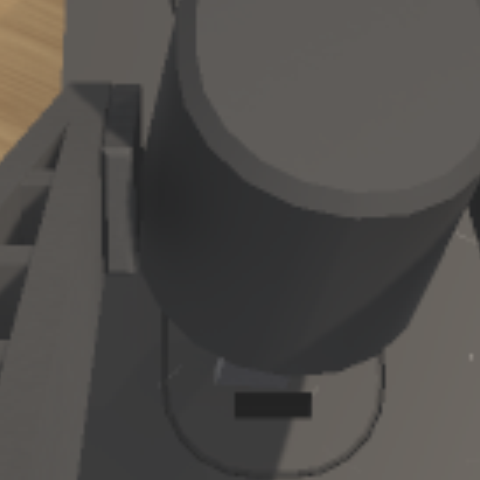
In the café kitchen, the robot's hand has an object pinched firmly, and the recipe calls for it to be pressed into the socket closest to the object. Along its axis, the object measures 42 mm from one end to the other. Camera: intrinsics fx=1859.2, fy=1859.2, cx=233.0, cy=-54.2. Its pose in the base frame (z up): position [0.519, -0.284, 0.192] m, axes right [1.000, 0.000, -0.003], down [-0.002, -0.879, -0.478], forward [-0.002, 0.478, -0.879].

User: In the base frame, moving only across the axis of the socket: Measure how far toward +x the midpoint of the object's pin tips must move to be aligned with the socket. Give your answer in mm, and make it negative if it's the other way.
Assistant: 2.3

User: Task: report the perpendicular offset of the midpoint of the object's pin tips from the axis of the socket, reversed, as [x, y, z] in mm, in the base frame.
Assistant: [2.3, 0.0, 0.0]

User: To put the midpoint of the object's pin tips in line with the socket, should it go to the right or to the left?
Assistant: right

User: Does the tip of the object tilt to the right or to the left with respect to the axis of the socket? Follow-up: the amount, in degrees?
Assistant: left, 9°

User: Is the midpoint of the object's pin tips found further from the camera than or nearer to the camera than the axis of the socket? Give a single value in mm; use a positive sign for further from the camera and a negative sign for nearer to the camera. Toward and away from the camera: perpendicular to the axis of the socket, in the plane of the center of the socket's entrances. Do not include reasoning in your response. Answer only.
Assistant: -0.1

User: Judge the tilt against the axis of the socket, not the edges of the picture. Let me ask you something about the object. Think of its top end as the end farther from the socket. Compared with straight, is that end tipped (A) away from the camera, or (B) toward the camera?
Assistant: A

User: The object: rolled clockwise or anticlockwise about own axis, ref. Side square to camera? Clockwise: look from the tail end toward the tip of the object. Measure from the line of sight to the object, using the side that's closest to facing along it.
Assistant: anticlockwise

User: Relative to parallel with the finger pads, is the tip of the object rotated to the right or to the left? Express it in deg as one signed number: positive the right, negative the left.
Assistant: -10

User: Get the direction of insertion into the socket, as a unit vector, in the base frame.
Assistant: [0.00, 0.00, -1.00]
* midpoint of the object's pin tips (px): (248,316)
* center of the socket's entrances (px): (272,338)
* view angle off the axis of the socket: 17°
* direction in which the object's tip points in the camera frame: [-0.17, 0.63, 0.76]
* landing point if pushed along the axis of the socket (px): (248,339)
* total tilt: 15°
